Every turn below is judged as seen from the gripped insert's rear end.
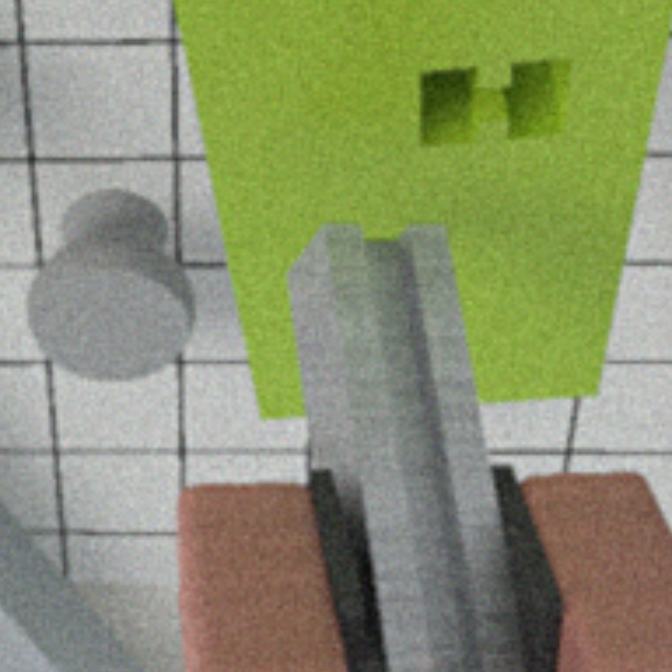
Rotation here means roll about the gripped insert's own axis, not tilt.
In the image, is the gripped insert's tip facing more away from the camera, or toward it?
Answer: away

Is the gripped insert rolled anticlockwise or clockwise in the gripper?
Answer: clockwise

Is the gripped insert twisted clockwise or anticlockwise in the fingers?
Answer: clockwise
